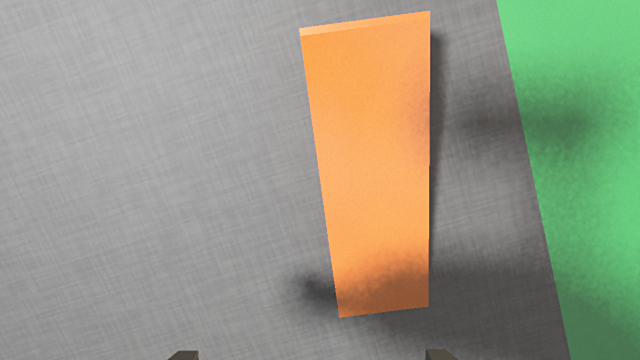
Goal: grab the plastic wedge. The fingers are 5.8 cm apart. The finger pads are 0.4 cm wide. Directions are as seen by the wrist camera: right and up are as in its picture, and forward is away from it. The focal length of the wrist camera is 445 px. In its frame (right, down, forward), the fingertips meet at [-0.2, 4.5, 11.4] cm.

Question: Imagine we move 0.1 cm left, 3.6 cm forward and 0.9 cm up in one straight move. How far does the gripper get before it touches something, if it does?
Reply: All the way

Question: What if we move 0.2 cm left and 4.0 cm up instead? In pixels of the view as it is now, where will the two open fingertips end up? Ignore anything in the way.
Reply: [190, 198] and [417, 197]

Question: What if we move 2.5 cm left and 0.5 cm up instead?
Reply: [101, 338] and [328, 337]
